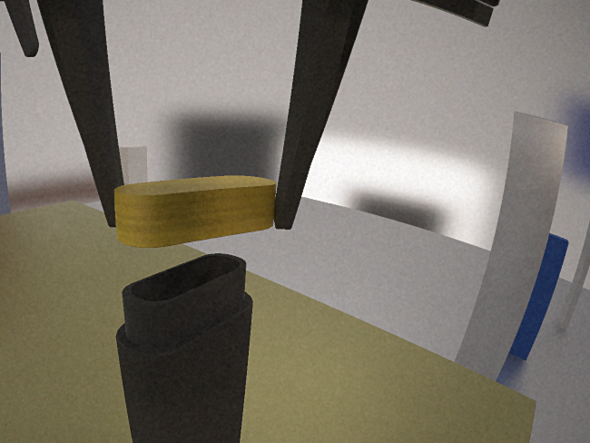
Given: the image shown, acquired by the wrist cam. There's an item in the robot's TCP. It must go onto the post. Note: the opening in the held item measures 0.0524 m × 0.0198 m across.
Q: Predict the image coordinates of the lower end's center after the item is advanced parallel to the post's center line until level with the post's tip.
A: [199, 272]
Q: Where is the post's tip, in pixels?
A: [189, 275]
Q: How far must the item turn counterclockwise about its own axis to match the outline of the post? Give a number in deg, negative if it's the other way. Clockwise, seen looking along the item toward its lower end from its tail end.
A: 18
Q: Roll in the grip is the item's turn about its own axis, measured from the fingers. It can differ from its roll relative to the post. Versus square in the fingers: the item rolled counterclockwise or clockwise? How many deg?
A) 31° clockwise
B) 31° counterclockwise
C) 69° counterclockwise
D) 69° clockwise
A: B
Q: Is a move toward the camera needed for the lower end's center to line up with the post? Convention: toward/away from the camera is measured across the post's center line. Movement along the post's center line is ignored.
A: Yes
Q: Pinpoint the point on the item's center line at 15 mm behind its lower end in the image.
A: [200, 183]
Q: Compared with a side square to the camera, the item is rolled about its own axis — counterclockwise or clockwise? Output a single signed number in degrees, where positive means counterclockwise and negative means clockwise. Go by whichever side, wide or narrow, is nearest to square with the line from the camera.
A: 30
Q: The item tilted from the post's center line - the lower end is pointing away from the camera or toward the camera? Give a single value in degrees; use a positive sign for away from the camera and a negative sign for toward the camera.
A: 0
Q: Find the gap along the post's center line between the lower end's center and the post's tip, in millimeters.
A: 16 mm
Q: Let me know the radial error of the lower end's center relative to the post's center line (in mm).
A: 4 mm
